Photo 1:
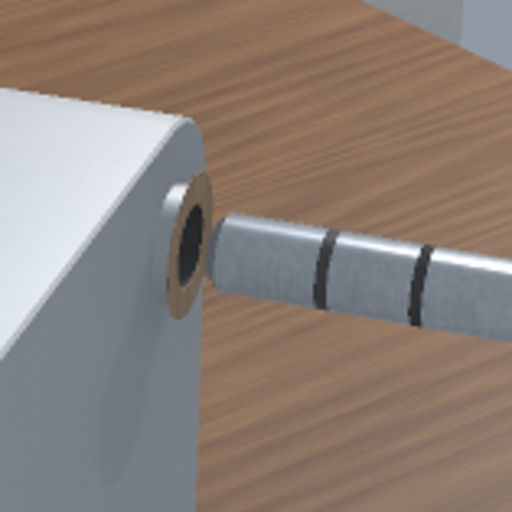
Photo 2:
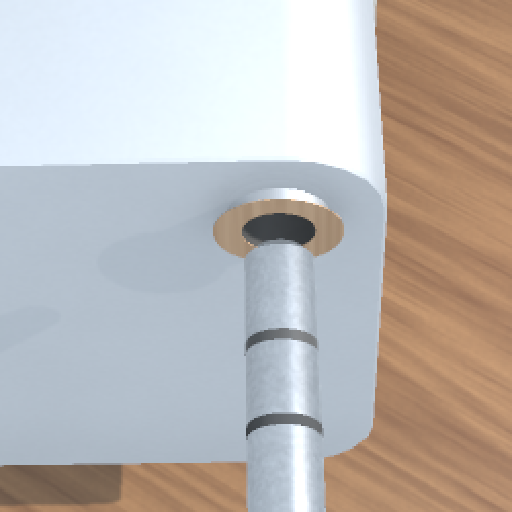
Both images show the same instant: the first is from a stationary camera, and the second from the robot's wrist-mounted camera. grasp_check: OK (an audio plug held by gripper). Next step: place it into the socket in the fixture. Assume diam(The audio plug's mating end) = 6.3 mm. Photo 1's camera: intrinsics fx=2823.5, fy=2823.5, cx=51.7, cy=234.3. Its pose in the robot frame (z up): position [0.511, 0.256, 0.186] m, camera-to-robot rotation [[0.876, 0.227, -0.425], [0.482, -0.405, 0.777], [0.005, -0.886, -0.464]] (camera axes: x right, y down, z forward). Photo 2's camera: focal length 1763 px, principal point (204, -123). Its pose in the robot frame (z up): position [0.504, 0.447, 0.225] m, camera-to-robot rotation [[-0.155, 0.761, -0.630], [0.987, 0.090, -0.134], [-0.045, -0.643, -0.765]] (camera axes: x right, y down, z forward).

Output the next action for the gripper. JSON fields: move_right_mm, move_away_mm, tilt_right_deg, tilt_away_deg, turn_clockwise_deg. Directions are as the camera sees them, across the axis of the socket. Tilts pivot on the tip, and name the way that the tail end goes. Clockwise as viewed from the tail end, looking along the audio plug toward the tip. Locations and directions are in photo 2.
{"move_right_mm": 0.0, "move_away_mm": 0.0, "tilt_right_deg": 0, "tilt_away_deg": 0, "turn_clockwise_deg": 0}
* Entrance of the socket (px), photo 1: (190, 245)
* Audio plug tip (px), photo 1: (214, 250)
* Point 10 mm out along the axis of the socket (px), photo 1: (312, 266)
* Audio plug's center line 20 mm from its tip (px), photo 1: (463, 292)
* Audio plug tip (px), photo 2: (279, 250)
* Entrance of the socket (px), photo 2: (278, 231)
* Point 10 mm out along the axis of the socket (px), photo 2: (281, 333)
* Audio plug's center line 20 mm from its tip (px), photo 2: (285, 468)
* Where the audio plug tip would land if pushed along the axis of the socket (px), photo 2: (278, 231)
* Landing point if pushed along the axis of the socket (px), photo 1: (190, 246)
